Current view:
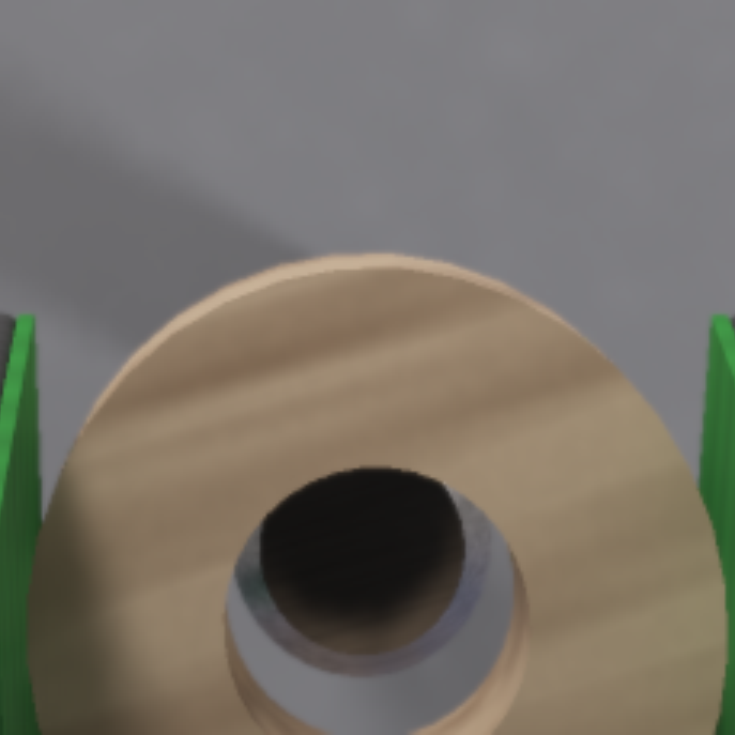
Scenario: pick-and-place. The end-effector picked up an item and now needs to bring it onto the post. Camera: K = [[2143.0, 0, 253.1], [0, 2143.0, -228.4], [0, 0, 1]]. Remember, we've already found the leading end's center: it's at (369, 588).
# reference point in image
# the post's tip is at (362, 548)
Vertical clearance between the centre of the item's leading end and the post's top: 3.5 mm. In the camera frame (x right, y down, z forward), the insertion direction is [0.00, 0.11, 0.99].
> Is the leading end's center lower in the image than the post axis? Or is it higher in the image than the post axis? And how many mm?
lower, 0.7 mm
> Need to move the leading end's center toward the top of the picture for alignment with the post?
yes
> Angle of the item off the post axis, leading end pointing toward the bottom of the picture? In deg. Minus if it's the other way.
0.0
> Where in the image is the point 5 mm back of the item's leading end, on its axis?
(376, 623)
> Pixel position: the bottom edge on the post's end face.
(362, 655)
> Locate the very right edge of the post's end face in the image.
(465, 548)
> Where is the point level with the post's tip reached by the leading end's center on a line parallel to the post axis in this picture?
(365, 566)
